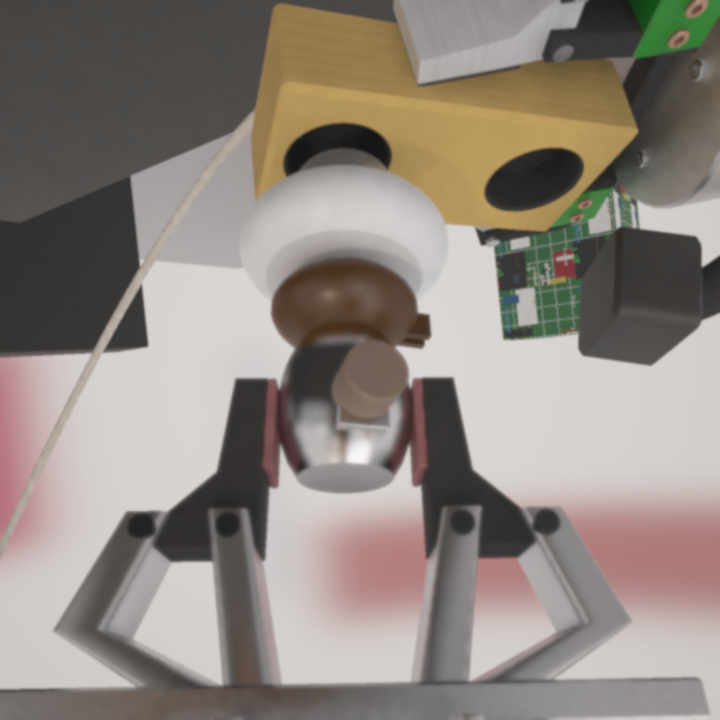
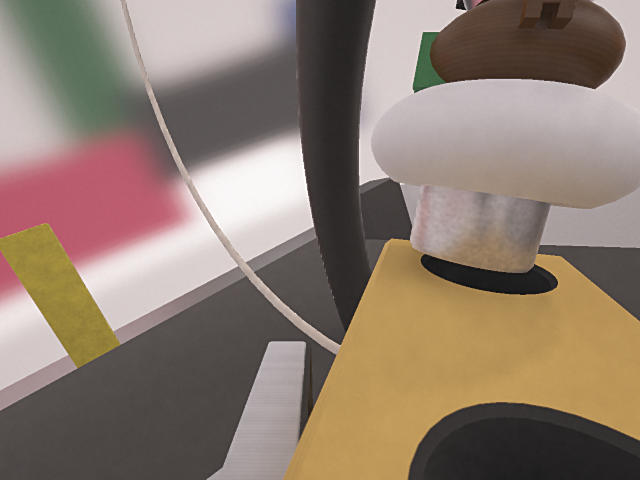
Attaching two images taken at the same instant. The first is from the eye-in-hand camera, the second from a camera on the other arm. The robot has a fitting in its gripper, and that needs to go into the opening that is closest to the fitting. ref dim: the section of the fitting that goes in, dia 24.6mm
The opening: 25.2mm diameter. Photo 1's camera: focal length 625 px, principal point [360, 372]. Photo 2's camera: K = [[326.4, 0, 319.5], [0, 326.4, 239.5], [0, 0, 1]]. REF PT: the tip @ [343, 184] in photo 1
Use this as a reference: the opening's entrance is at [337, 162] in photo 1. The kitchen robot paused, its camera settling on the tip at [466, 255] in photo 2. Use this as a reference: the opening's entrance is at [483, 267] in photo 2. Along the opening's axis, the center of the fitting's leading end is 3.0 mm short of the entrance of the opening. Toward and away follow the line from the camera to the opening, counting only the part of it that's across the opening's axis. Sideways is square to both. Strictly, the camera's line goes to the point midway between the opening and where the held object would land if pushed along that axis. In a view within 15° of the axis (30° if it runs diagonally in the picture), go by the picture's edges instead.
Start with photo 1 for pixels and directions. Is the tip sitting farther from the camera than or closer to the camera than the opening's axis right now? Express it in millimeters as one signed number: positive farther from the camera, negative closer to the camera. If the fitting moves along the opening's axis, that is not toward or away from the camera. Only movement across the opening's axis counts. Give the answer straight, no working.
4.8
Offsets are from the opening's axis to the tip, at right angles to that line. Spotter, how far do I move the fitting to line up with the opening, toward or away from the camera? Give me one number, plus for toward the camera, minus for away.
+4.8 mm
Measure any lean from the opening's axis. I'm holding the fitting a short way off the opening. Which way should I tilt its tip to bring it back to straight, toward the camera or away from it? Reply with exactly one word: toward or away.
toward
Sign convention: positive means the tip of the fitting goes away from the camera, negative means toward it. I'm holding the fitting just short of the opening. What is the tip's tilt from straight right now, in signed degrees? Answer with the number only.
7.4
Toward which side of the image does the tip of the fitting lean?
Right
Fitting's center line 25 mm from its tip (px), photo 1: [344, 263]
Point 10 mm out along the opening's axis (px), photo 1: [342, 196]
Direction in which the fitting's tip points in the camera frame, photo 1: [-0.02, -0.88, 0.47]
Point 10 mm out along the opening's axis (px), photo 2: [491, 223]
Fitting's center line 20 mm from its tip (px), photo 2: [488, 162]
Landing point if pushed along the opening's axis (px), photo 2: [464, 268]
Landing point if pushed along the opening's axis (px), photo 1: [342, 174]
